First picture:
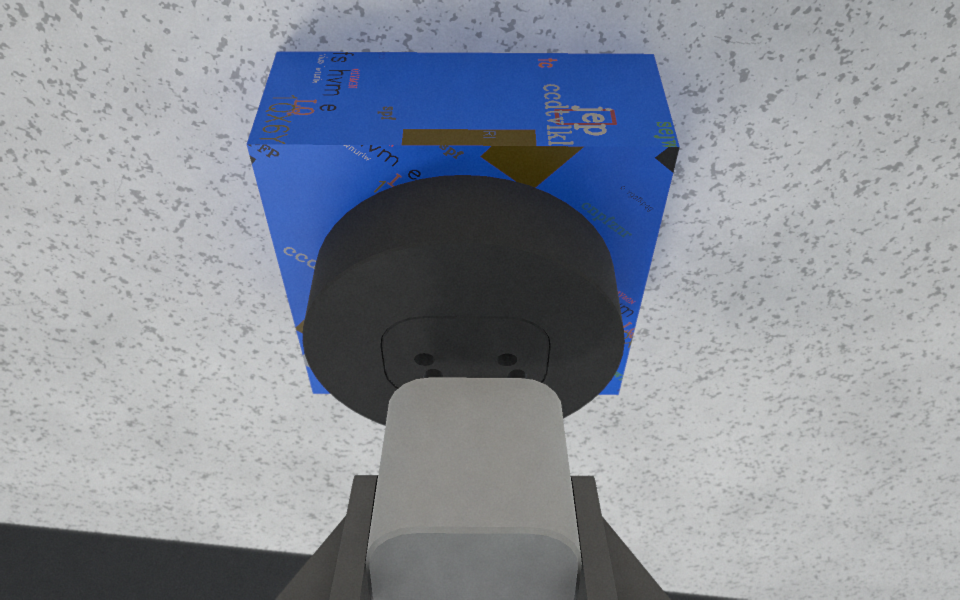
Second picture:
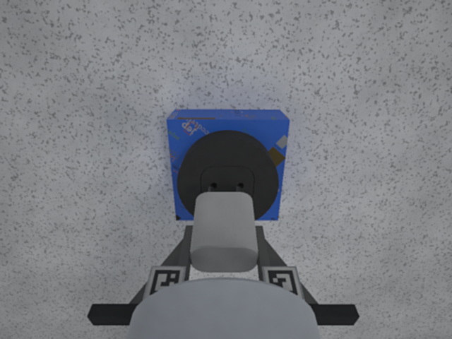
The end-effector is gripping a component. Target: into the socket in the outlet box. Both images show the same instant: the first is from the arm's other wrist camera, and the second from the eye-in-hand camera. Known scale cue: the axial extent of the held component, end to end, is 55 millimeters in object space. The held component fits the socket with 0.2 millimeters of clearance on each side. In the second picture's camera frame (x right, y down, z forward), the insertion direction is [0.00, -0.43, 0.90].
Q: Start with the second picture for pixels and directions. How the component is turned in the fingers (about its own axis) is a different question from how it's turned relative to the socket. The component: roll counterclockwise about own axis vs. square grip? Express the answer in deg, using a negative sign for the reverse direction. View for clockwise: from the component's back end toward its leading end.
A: 0.0
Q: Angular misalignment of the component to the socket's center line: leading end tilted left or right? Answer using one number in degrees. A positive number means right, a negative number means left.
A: 0.0
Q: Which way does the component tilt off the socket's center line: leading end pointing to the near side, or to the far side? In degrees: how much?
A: 14.7 degrees to the near side
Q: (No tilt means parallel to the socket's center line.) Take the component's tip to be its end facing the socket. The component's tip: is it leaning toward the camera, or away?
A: toward
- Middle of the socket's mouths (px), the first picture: (465, 359)
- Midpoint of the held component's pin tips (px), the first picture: (475, 375)
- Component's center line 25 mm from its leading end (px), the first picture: (474, 454)
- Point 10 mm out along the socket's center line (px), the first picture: (465, 395)
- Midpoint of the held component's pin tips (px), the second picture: (224, 188)
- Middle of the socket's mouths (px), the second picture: (227, 185)
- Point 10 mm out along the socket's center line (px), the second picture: (227, 192)
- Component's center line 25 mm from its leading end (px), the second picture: (224, 216)
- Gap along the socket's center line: 4.1 mm
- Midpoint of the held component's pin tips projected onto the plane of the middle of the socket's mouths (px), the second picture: (224, 185)
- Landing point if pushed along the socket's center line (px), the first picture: (475, 360)
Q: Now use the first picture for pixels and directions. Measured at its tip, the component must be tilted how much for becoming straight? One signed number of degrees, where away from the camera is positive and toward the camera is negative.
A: -14.7°
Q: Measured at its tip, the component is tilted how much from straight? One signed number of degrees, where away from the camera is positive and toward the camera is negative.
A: +14.7°
